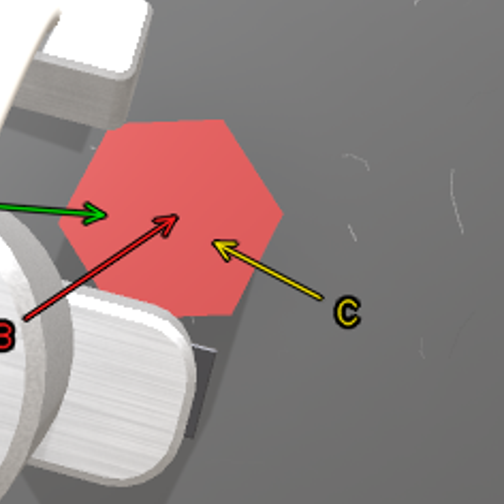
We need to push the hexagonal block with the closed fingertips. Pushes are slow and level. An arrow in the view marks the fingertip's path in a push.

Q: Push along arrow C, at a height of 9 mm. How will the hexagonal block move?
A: It slides along with almost no turn.
